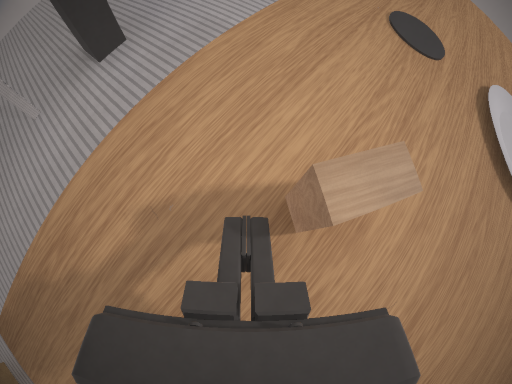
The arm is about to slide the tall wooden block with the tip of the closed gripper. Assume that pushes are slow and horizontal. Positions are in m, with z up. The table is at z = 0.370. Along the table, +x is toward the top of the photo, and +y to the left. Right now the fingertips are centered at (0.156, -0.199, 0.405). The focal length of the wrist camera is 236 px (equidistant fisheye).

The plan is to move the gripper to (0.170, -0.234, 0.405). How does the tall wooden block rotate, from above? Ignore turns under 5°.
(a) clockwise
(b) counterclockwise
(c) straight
c
